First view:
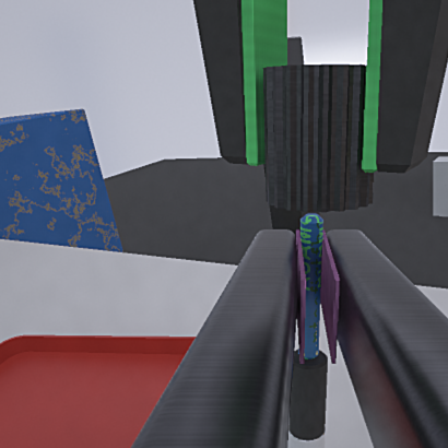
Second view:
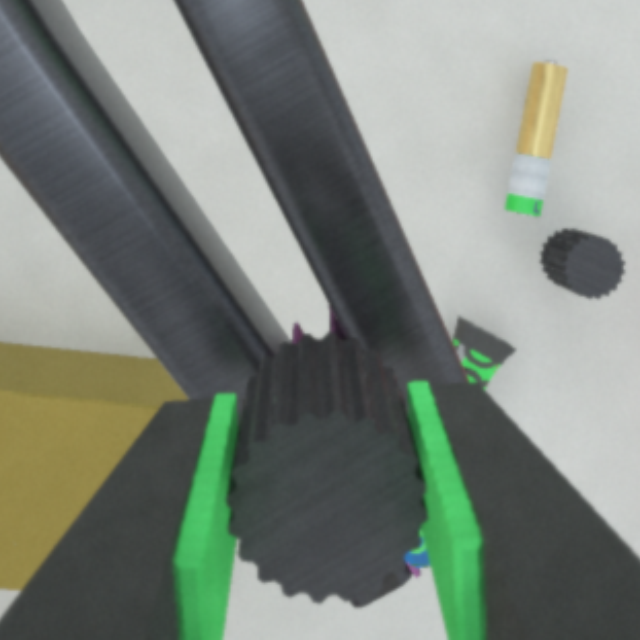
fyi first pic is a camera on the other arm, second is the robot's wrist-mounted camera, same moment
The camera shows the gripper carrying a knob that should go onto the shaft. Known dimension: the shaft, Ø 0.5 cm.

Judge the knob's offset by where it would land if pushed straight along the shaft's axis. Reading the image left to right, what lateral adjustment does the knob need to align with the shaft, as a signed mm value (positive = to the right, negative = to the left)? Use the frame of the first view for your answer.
-1.3 mm
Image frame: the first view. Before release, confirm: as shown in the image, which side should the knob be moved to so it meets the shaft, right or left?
Left
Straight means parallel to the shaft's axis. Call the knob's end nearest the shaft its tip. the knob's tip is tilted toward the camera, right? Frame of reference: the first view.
yes
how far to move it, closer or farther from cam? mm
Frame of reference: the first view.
farther, 24.7 mm
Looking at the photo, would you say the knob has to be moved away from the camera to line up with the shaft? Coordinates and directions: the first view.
Yes
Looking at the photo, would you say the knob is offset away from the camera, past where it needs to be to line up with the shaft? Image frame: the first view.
No
